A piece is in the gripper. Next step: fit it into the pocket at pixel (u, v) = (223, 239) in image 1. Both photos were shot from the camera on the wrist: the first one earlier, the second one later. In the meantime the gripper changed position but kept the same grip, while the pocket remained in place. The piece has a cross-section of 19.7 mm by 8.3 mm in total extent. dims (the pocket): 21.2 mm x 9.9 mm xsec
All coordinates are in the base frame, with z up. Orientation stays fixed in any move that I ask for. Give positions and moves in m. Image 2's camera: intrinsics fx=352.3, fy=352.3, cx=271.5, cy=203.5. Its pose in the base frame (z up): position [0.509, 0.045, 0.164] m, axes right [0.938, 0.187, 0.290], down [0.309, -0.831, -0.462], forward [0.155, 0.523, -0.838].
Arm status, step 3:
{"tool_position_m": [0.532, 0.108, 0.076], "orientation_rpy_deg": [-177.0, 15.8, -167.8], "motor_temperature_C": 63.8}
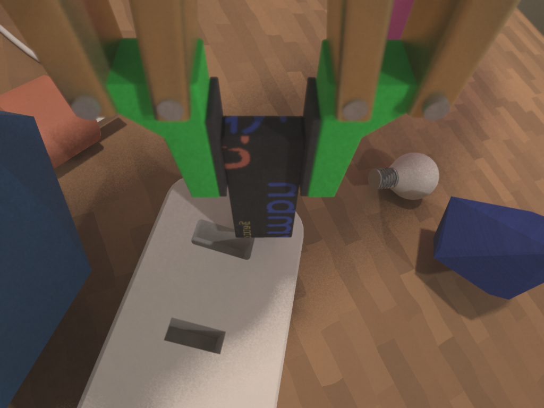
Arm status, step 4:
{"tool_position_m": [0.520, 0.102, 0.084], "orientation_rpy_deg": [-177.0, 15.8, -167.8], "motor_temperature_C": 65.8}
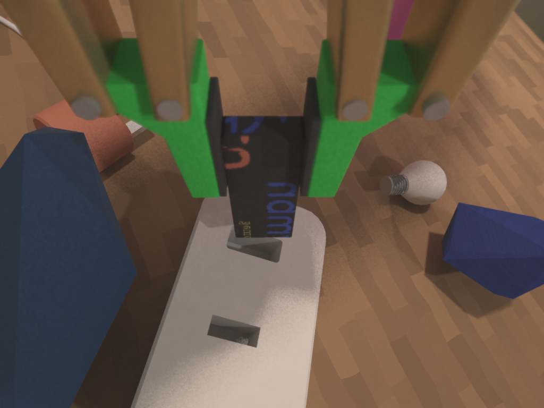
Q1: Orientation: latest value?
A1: [-177.0, 15.8, -167.8]
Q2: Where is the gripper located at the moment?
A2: [0.520, 0.102, 0.084]
